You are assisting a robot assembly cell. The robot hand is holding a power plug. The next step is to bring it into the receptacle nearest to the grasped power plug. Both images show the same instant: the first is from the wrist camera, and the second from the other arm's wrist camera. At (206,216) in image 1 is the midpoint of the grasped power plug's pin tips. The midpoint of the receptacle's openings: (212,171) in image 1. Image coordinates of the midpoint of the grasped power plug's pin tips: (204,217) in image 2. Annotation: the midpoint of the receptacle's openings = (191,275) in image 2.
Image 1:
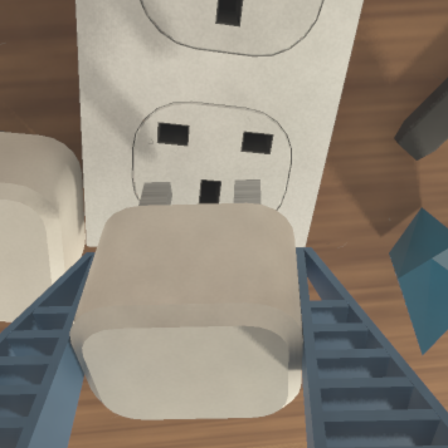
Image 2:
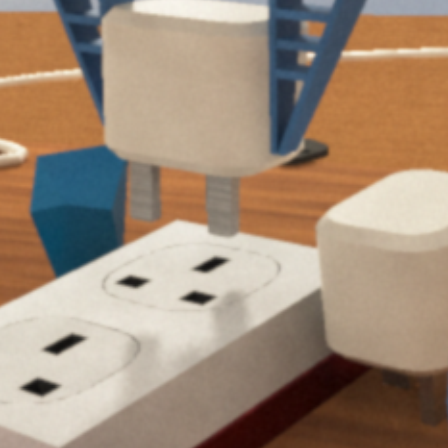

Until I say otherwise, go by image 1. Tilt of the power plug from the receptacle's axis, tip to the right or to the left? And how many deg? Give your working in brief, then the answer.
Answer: Tip at (206,216)
30 mm back along its center line: (198,302)
If it were straight, that would be at (208,288)
The difference has a component of 10.7 px to the left
At about 4.66 px/mm, that's 10.7 / 4.66 = 2.3 mm
Its back end leans asin(2.3 / 30) = 4° that way, so its tip points to the right
=> right, 4°

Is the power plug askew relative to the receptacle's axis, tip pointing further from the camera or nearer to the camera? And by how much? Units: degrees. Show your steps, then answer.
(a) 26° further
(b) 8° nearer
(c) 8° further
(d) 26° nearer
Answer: Tip at (206,216)
30 mm back along its center line: (198,302)
If it were straight, that would be at (208,288)
The difference has a component of 14.4 px further from the camera
At about 3.59 px/mm, that's 14.4 / 3.59 = 4.0 mm
Its back end leans asin(4.0 / 30) = 8° that way, so its tip points nearer to the camera
=> b

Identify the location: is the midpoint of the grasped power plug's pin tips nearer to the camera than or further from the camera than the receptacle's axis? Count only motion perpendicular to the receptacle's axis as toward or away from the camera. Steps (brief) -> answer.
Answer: Image 1: tip at (206,216), receptacle at (212,171)
Image 2: tip at (204,217), receptacle at (191,275)
Let g be the gap along the axis, d the offset away from image 1's camera, and s the offset to the right in image 1
s ≈ -1.7 mm
In image 1 it looks 11.5 mm out along the axis: 0.44 g + 0.9 d + 0.01 s = 11.5
In image 2 it looks 13.5 mm out along the axis: 0.92 g + 0.3 d + 0.24 s = 13.5
Solving: g = 13.0 mm, d = 6.4 mm
=> further

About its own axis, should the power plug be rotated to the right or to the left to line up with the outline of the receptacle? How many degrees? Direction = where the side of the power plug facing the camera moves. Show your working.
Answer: Across its tip, its midline runs from (152,218) to (261,215)
Matched to the receptacle, that would run from (151,210) to (260,222)
So it's rolled about 10° to the left
=> right, 10°

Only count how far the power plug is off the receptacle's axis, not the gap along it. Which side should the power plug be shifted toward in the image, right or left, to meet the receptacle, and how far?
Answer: Right, 1.7 mm
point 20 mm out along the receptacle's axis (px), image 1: (213,208)
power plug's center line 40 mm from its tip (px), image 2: (206,51)
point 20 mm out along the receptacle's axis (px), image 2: (179,199)
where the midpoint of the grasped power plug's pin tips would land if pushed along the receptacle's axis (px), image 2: (211,266)
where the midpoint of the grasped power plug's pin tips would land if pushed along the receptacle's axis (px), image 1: (206,192)
